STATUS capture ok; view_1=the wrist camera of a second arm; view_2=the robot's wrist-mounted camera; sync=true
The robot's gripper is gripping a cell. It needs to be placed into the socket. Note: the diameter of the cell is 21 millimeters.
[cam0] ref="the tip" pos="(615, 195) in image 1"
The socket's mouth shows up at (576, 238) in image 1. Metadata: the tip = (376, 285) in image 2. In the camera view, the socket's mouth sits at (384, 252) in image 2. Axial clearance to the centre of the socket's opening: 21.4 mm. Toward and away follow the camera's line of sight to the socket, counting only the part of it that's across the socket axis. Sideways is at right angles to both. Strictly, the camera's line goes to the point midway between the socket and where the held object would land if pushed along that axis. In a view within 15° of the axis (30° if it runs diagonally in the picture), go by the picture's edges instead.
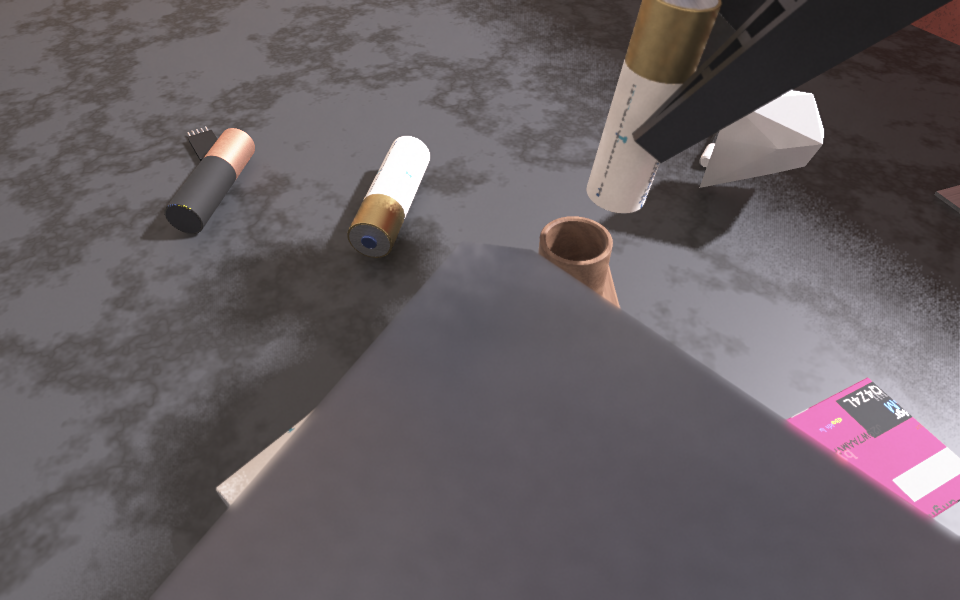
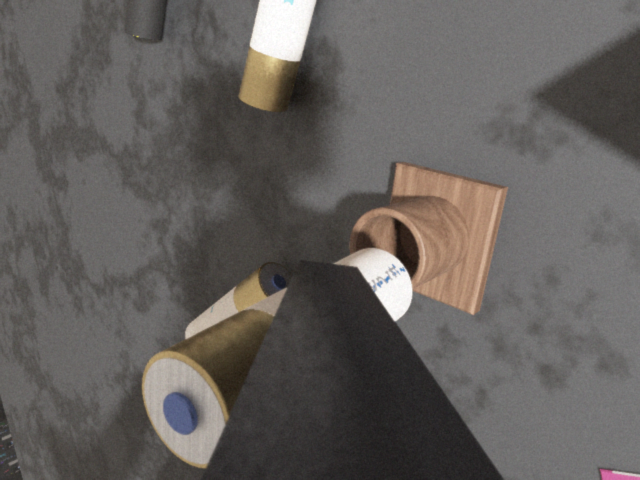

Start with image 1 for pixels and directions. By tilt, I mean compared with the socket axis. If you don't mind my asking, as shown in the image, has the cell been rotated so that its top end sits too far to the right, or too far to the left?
Its top end sits 6.7° too far to the right.
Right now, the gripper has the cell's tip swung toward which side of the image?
Left
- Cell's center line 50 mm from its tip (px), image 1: (660, 62)
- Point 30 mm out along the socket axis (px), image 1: (585, 174)
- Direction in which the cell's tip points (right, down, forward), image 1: [-0.11, 0.67, 0.73]
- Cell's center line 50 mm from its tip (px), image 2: (259, 361)
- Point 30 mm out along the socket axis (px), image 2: (323, 275)
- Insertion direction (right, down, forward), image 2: [0.64, -0.19, 0.75]
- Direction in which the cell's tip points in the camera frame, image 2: [0.54, -0.23, 0.81]
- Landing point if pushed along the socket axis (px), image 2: (416, 267)
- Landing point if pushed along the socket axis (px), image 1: (606, 239)
